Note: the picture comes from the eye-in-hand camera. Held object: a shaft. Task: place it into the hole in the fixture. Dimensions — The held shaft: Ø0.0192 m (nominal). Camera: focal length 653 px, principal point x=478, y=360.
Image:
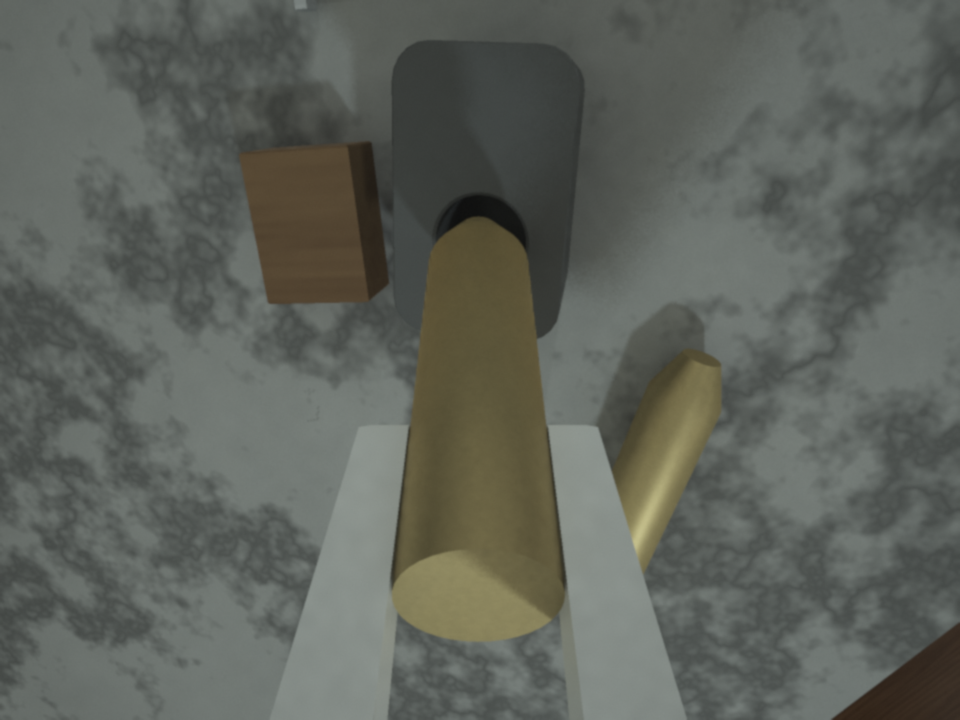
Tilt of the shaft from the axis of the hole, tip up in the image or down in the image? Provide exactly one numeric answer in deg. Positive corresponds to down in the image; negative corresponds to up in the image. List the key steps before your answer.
Tip at x=478, y=238
50 mm back along its center line: x=478, y=407
If it were straight, that would be at x=413, y=310
The difference has a component of 101.1 px down in the image
At about 6.56 px/mm, that's 101.1 / 6.56 = 15.4 mm
Its rear end leans asin(15.4 / 50) = 18° that way, so its tip points up in the image
Answer: -18

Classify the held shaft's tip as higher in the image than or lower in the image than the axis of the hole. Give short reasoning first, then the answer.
Tip at x=478, y=238, hole at x=479, y=242
Gap along the axis ≈ 2.9 mm
Pushed straight in, it lands at x=480, y=235
Its miss has a component of 7.2 px up in the image
Scale that way ≈ 4.75 px/mm
Offset = 7.2 / 4.75 = 1.5 mm
Answer: higher

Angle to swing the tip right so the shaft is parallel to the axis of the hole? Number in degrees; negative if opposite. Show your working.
Tip at x=478, y=238
50 mm back along its center line: x=478, y=407
If it were straight, that would be at x=413, y=310
The difference has a component of 58.4 px right
At about 6.93 px/mm, that's 58.4 / 6.93 = 8.4 mm
Its rear end leans asin(8.4 / 50) = 10° that way, so its tip points left
Answer: 10

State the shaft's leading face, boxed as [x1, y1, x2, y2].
[454, 216, 501, 258]

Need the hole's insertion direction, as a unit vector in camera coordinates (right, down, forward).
[0.18, -0.37, 0.91]
